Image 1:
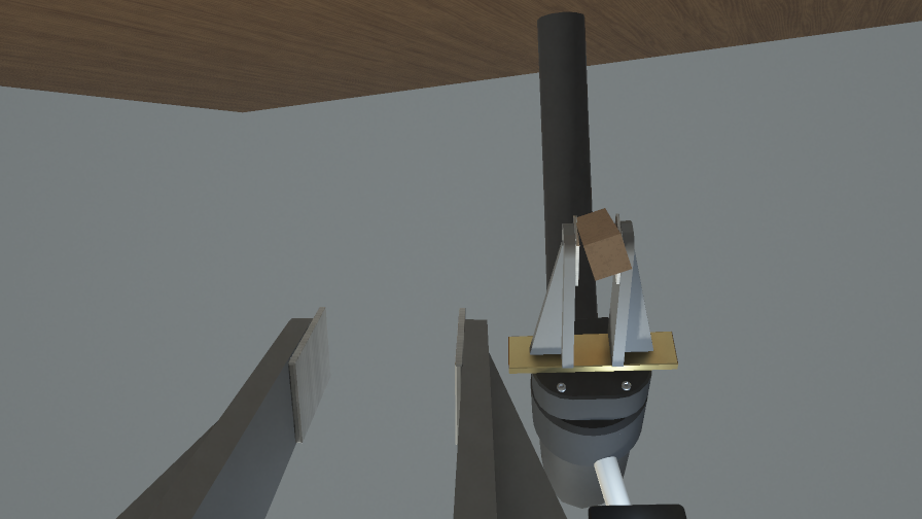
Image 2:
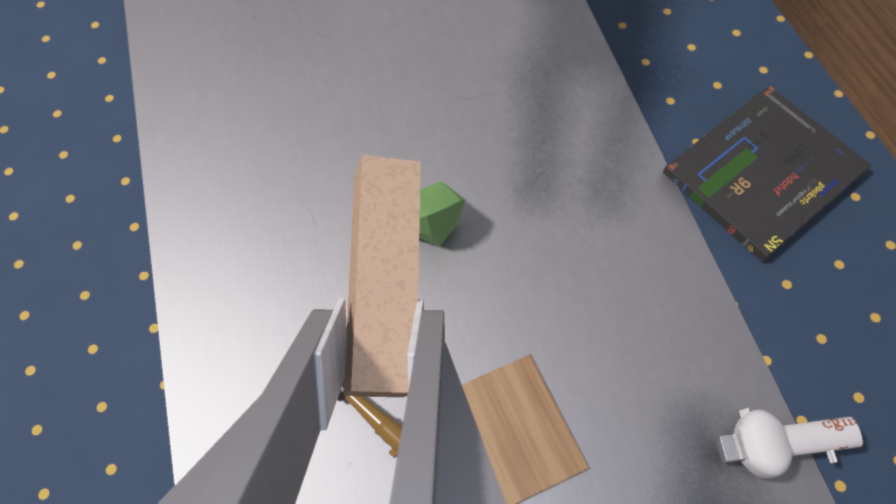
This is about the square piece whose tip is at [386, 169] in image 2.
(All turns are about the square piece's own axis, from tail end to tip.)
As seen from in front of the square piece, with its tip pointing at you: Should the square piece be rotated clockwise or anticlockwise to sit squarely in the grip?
clockwise
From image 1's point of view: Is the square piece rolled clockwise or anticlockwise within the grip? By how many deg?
16.7° anticlockwise
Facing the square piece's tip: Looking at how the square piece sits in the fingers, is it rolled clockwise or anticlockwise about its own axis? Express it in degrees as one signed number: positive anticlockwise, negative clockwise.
16.7
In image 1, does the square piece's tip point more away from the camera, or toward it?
toward
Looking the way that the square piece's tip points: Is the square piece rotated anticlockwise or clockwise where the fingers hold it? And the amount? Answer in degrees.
16.7° clockwise
